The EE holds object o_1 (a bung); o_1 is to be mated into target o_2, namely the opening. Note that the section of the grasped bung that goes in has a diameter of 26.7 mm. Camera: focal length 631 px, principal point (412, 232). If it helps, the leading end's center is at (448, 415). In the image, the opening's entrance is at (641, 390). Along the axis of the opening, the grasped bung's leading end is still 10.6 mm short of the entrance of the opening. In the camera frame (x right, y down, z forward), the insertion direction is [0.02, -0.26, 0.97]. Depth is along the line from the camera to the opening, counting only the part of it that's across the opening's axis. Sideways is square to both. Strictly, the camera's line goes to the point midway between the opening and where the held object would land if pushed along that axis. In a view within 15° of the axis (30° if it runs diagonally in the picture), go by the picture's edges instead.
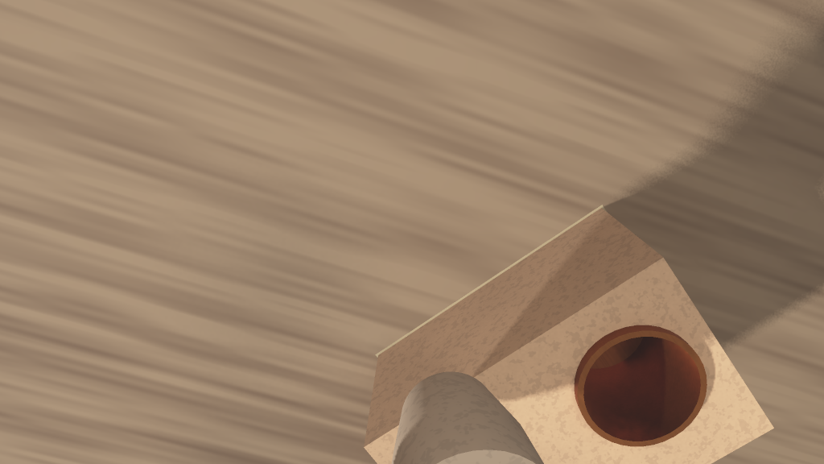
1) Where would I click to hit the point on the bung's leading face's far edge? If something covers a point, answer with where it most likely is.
(464, 454)

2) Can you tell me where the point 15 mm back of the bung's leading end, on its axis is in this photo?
(459, 453)

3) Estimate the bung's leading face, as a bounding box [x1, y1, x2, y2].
[401, 371, 495, 458]

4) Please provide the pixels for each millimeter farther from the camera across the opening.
3.8

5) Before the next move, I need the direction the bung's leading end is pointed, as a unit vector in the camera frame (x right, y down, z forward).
[-0.08, -0.21, 0.97]

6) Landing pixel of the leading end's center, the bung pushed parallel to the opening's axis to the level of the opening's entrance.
(446, 391)

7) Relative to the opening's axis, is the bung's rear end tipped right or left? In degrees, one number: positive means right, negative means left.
6.4

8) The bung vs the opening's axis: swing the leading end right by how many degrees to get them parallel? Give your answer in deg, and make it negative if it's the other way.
6.4

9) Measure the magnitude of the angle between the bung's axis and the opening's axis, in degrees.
6.4°
